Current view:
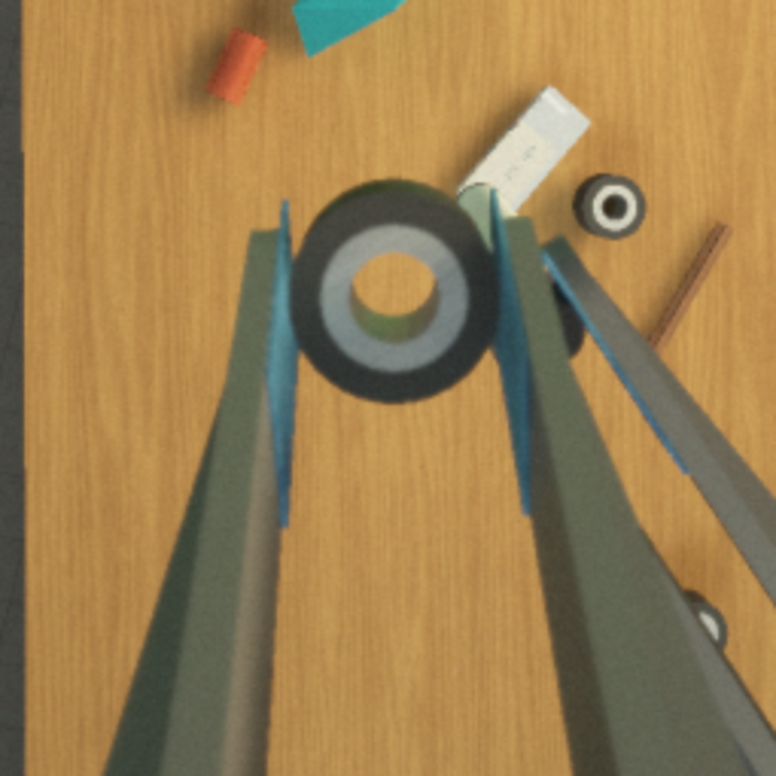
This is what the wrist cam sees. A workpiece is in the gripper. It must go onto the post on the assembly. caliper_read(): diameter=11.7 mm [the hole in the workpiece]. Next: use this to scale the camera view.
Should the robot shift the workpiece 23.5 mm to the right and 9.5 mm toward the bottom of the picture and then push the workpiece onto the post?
Yes. It's already straight, so go ahead.
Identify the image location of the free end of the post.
(554, 333)
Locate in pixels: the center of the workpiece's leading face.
(393, 274)
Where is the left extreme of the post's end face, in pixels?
(522, 333)
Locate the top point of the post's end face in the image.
(554, 302)
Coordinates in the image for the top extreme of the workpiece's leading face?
(393, 177)
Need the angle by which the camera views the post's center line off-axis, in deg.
15
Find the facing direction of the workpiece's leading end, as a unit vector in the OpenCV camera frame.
[0.00, -0.03, 1.00]
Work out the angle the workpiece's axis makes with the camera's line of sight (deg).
10
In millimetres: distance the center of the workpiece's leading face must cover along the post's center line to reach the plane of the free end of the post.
Can't tell exactly from nearly end-on: roughly 0 to 16 mm. A side view would help.
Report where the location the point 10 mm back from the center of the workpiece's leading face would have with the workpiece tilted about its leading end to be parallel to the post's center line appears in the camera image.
(393, 287)
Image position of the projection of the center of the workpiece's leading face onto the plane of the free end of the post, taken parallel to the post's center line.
(393, 268)
